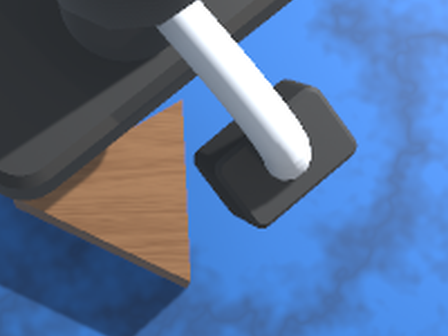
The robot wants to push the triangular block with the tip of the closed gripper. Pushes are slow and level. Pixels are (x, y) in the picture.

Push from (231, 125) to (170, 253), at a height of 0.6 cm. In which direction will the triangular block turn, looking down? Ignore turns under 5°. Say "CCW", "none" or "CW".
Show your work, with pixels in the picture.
In the picture, it goes mostly down.
The center of mass is at (127, 197).
The push's line passes right of the center of mass.
Pushing down, right of the center of mass, turns it clockwise.
Answer: CW
